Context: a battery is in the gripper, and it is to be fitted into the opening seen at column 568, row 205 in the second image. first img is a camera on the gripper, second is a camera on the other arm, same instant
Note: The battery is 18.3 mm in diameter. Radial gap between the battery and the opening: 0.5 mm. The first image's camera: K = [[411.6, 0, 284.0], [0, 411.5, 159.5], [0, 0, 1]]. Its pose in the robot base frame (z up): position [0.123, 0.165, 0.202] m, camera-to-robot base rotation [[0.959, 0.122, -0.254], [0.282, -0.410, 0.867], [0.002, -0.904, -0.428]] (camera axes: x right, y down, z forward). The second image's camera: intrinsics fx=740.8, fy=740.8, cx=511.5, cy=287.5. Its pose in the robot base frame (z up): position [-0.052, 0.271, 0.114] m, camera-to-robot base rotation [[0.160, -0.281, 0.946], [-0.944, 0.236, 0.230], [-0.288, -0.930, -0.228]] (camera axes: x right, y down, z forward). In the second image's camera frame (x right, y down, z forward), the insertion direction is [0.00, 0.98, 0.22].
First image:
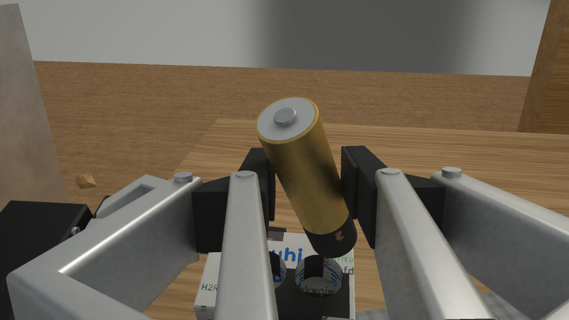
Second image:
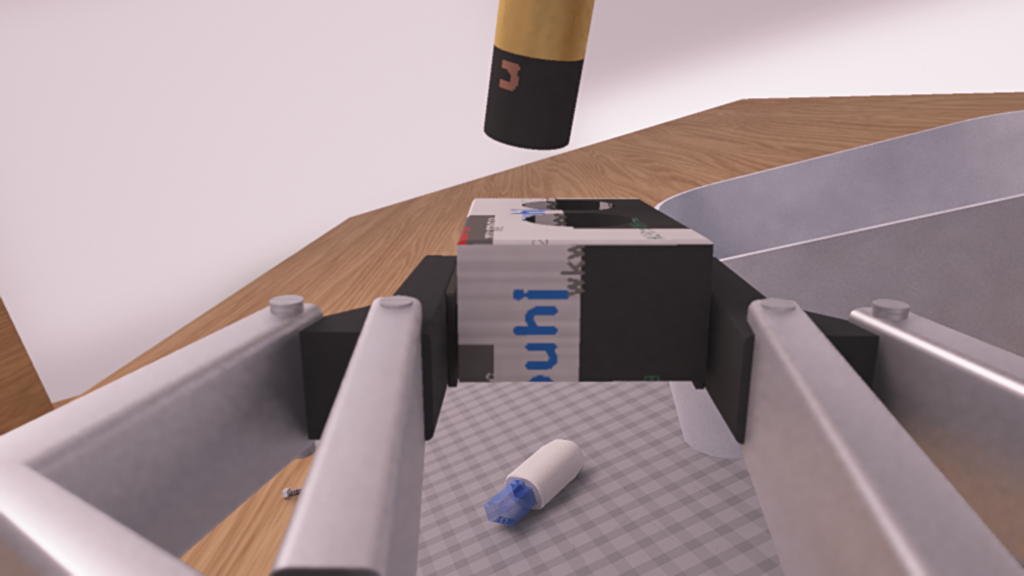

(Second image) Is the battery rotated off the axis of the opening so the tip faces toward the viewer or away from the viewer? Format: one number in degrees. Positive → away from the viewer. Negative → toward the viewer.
14.9

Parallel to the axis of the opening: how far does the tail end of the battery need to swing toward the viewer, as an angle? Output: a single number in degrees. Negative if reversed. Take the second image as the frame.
-14.9

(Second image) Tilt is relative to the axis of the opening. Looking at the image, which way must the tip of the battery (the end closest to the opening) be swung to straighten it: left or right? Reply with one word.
right

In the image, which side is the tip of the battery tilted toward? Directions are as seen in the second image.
Left

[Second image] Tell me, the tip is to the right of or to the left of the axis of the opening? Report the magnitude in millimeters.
Left, 8.8 mm

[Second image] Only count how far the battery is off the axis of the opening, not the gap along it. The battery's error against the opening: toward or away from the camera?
Away
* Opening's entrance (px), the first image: (318, 275)
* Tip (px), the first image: (333, 237)
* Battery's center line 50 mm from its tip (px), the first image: (299, 153)
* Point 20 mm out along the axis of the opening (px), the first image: (321, 244)
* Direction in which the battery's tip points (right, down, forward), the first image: [0.29, 0.64, 0.72]
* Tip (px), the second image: (526, 137)
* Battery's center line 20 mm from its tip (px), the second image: (541, 39)
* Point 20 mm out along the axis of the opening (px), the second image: (569, 106)
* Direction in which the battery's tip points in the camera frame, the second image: [-0.14, 0.87, 0.47]
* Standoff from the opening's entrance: 13.8 mm
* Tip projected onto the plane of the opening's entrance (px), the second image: (526, 202)
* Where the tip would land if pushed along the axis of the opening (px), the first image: (331, 257)

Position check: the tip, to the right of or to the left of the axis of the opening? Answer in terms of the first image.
Right

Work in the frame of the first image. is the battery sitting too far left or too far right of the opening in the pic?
too far right
